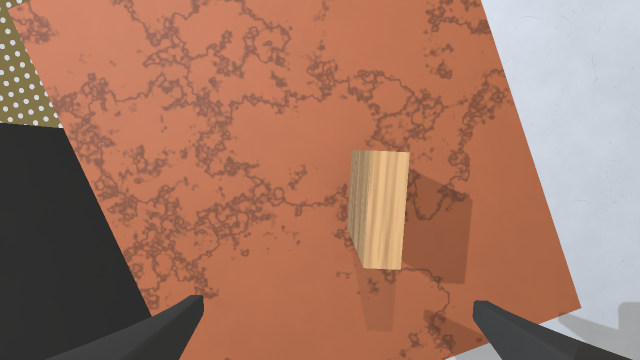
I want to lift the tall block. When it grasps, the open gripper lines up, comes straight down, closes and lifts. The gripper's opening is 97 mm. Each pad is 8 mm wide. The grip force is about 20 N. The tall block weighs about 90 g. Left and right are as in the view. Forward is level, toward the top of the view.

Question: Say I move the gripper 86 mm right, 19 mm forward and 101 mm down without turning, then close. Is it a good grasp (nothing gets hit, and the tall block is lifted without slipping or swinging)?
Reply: No

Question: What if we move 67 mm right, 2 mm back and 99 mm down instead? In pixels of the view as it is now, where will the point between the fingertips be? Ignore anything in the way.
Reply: (427, 236)

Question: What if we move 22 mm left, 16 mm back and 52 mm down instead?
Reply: (289, 287)

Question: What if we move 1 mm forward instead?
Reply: (339, 304)

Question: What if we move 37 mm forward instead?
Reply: (339, 206)
